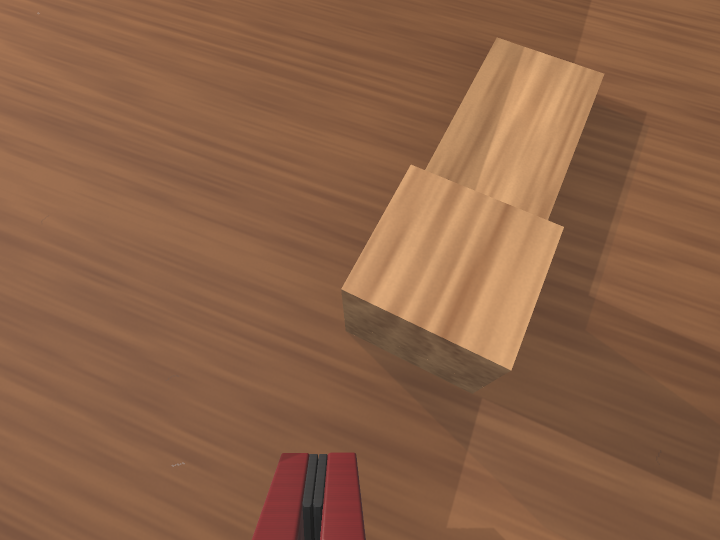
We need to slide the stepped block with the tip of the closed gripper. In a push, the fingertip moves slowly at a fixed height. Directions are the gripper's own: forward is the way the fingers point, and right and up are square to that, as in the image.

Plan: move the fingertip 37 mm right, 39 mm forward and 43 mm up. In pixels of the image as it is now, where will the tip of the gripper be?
(447, 270)

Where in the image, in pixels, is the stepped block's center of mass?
(473, 218)

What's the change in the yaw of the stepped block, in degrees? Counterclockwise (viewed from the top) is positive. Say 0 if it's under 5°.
0

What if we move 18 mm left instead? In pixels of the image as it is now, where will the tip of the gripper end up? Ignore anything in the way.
(247, 485)
